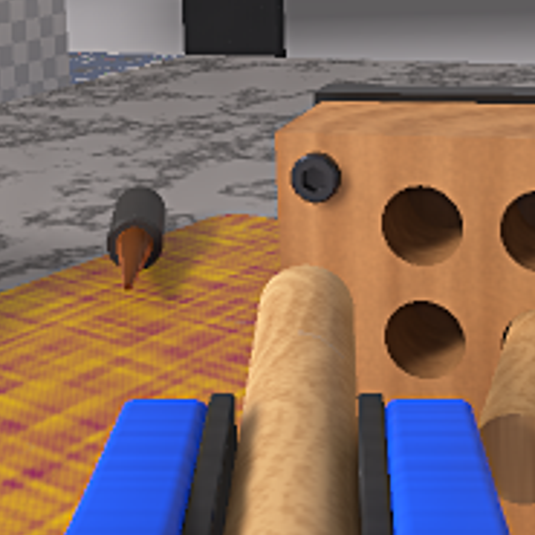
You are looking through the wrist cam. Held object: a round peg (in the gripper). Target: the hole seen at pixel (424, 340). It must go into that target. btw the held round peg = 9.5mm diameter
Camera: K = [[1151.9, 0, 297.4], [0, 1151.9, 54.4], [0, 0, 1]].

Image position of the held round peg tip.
(306, 309)

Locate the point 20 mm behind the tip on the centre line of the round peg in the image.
(300, 412)

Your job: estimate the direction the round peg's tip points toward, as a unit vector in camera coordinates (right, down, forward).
[0.03, -0.21, 0.98]

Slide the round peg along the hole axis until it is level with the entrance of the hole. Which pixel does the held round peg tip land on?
(377, 221)

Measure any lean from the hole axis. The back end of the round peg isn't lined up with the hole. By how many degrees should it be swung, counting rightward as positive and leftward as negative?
-15.0°

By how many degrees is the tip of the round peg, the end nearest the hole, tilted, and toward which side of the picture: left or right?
15.0° to the left

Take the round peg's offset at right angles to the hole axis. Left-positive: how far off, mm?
6.2 mm

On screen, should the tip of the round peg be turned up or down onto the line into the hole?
down

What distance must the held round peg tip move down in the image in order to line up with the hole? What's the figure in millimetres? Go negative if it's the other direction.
14.9
